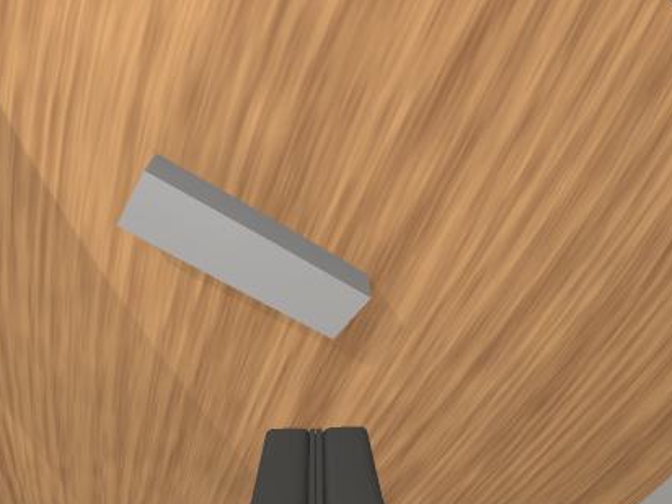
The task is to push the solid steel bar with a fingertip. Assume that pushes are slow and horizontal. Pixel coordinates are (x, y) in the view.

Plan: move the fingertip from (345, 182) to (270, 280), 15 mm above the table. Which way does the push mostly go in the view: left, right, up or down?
down

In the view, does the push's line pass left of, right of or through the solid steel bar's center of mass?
Right of it

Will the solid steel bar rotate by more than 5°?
Yes
